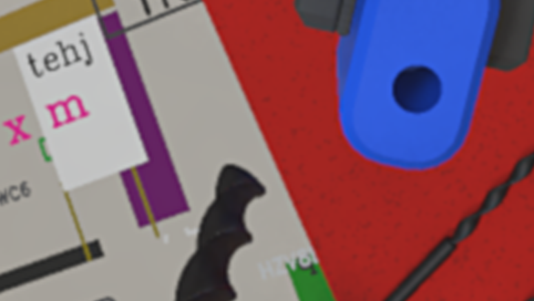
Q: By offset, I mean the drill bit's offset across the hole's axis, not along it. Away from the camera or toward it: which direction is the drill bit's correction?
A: Toward the camera.

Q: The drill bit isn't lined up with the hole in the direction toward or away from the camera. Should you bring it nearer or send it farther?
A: Nearer

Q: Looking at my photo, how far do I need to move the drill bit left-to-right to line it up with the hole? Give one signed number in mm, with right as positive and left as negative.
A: +21 mm

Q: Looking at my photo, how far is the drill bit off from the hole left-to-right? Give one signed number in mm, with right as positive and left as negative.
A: -21 mm

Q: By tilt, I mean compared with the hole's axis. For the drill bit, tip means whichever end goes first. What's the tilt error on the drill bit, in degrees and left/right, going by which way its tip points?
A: 4° right

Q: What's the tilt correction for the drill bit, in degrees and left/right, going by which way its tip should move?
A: 4° left

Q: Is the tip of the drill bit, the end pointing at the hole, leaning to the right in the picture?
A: Yes
